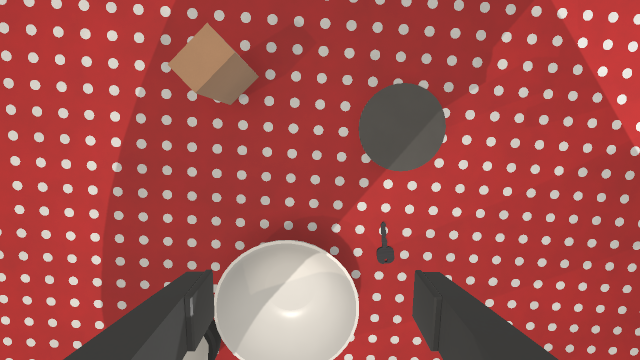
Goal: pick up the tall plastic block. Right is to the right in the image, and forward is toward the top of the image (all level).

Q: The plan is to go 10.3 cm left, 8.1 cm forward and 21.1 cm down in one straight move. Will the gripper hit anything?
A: No.
